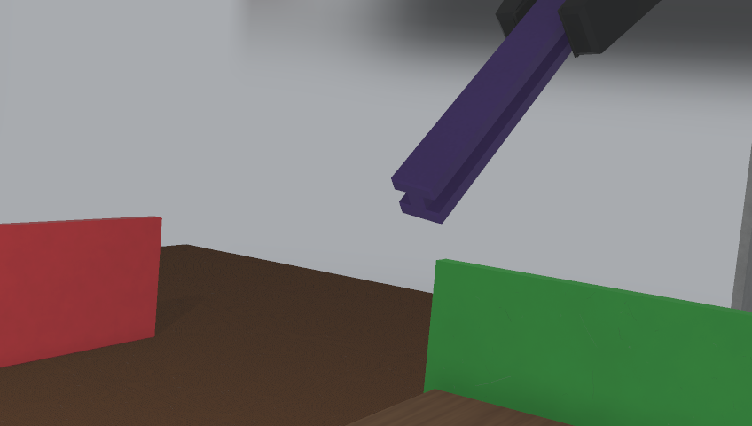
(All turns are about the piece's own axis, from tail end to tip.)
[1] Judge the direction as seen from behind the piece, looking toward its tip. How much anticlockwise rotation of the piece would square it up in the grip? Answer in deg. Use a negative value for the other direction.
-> -14

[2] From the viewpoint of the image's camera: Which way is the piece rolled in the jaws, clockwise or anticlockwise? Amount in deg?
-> clockwise, 14°

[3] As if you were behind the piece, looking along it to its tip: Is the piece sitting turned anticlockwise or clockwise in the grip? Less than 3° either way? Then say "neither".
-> anticlockwise

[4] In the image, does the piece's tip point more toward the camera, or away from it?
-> toward

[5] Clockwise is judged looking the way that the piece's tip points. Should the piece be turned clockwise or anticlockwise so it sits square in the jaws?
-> clockwise
